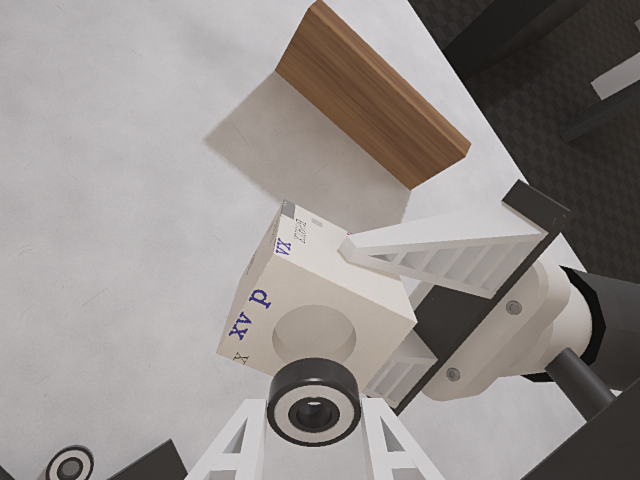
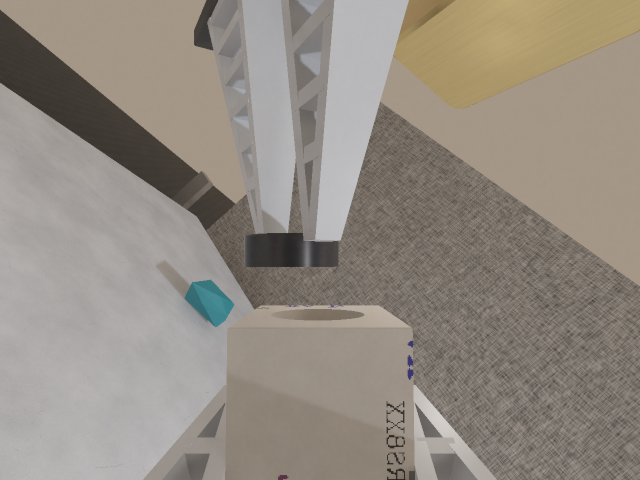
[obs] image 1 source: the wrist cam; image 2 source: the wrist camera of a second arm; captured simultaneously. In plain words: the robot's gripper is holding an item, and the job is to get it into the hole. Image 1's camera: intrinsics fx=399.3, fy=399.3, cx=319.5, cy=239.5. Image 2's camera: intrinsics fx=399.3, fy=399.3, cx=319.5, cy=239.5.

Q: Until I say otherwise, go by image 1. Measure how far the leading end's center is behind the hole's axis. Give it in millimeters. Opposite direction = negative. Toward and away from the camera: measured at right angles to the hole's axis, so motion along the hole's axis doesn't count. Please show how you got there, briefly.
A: Image 1: leading end at (314, 392), hole at (314, 339)
Image 2: leading end at (291, 266), hole at (317, 314)
Let g be the gap along the axis, d the offset away from image 1's camera, and s the offset to the right in image 1
s ≈ -0.1 mm
In image 1 it looks 11.0 mm out along the axis: 0.63 g + 0.78 d = 11.0
In image 2 it looks 9.5 mm out along the axis: 0.99 g - 0.06 d - 0.11 s = 9.5
Solving: g = 10.0 mm, d = 6.1 mm
=> 6.1
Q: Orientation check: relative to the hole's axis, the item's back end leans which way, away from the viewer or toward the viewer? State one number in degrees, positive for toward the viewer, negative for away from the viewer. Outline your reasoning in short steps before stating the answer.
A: Leading end at (314, 392)
10 mm back along its center line: (314, 431)
If it were straight, that would be at (314, 431)
The difference has a component of 0.0 px away from the viewer
At about 3.63 px/mm, that's 0.0 / 3.63 = 0.0 mm
Its back end leans asin(0.0 / 10) = 0° that way
=> 0
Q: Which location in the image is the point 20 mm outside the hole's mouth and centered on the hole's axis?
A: (314, 409)
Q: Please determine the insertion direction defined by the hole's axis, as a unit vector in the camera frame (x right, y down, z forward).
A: [-0.02, -0.42, 0.91]
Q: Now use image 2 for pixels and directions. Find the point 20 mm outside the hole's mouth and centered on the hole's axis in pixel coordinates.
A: (317, 219)
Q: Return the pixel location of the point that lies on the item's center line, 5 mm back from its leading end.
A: (291, 242)
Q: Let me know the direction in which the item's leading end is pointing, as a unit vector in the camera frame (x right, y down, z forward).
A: [0.00, 1.00, -0.06]
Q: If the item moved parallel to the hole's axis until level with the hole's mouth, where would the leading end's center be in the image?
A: (291, 315)
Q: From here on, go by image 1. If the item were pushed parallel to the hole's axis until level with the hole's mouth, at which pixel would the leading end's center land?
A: (313, 360)
